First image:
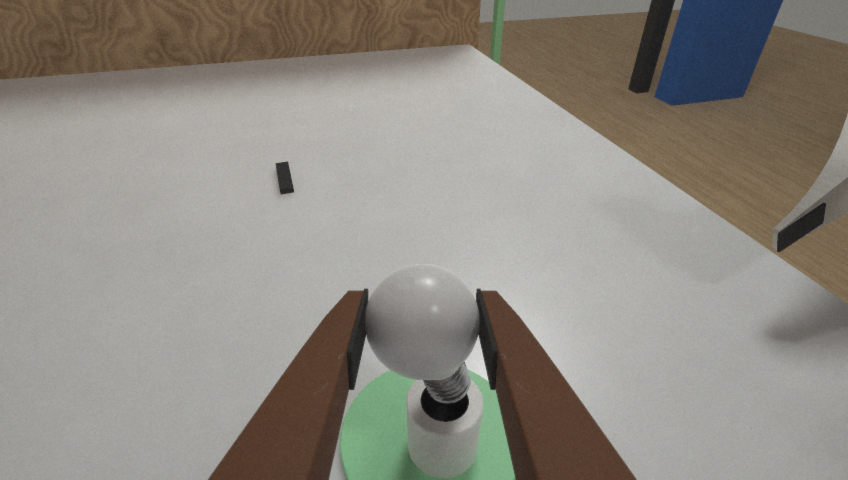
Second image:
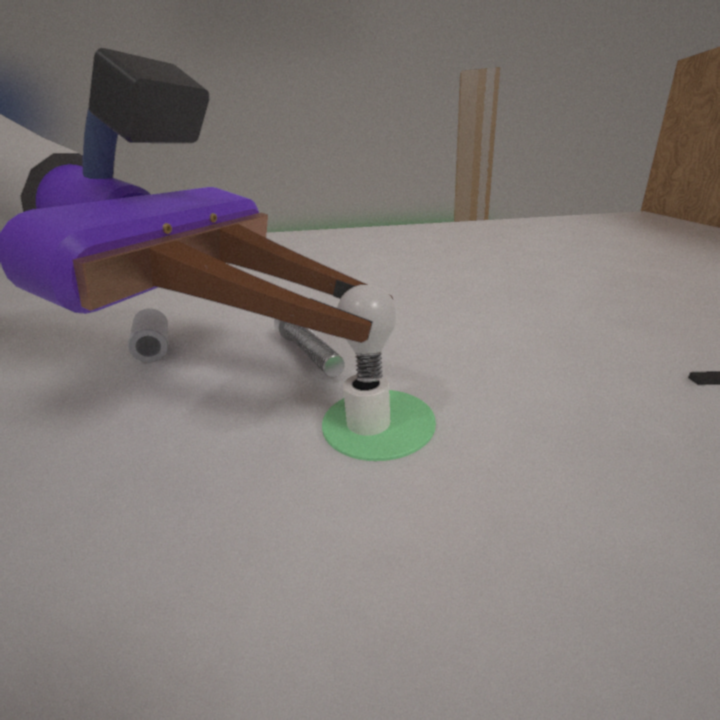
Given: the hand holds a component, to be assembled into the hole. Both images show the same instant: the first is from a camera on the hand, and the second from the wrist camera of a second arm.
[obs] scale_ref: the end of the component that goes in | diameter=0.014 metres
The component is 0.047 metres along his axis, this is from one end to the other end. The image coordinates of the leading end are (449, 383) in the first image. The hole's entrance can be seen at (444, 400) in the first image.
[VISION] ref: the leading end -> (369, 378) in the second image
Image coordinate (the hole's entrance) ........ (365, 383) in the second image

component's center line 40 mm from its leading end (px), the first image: (413, 300)
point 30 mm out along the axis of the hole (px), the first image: (447, 333)
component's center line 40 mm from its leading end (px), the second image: (365, 298)
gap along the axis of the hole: 4.3 mm
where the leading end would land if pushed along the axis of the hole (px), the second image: (370, 385)
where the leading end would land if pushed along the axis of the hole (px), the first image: (448, 392)
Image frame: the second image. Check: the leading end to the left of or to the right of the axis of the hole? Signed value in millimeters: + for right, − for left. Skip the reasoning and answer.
2.1
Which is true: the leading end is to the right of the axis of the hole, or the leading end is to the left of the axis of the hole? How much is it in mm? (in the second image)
right, 2.1 mm
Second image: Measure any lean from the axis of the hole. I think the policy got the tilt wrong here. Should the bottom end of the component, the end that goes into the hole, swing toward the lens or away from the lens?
away
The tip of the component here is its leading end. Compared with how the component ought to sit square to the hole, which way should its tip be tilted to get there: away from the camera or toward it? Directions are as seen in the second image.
Away from the camera
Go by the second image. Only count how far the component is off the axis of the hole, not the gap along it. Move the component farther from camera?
Yes
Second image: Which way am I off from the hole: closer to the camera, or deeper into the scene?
Closer to the camera.
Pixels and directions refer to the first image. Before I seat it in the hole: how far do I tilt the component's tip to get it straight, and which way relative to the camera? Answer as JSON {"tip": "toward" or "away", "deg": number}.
{"tip": "toward", "deg": 7}
